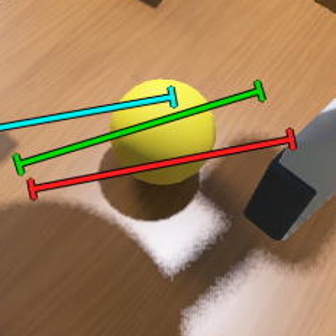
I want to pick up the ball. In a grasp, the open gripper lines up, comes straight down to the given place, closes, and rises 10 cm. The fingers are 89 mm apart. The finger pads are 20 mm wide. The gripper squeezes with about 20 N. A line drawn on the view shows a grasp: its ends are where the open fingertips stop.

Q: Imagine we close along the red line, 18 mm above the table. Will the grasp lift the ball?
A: Yes.
